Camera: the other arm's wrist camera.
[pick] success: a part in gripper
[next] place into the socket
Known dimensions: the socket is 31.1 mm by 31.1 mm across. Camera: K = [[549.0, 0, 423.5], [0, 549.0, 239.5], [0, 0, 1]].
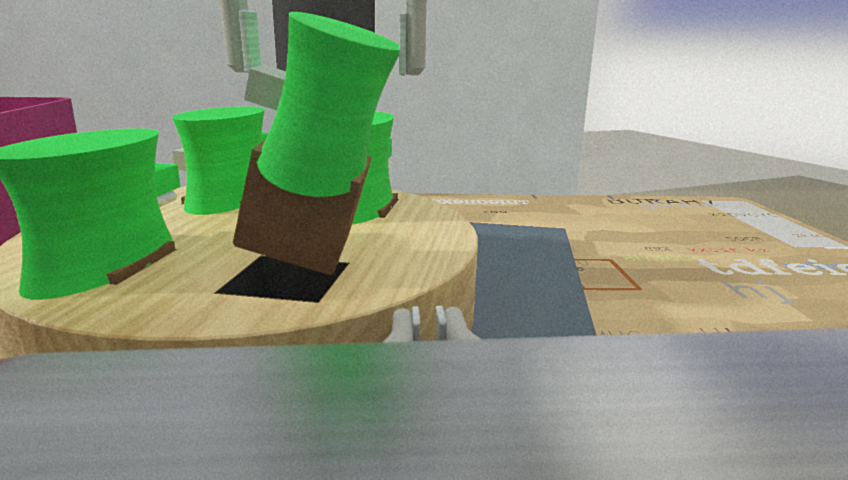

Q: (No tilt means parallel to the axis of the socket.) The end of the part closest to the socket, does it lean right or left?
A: It leans left.

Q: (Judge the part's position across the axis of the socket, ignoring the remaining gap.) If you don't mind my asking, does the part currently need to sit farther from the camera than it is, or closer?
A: closer

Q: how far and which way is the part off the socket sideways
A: 3 mm right

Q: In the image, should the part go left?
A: Yes

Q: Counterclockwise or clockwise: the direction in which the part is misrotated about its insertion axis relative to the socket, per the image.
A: counterclockwise

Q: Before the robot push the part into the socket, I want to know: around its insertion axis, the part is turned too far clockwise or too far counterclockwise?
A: Too far counterclockwise

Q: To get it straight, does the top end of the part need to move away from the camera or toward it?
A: Away

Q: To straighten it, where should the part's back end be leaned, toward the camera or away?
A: It should be leaned away from the camera.
